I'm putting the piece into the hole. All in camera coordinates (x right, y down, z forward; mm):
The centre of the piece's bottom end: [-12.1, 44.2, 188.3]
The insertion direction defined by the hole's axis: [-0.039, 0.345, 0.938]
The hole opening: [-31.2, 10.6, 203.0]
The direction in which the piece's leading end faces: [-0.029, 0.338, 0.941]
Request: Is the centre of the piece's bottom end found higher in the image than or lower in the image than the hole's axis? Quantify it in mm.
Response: Lower, 36.6 mm
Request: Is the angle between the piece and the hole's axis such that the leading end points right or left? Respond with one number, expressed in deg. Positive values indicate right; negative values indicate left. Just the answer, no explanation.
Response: 1
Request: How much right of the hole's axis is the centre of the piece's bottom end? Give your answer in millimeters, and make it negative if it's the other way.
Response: 19.0
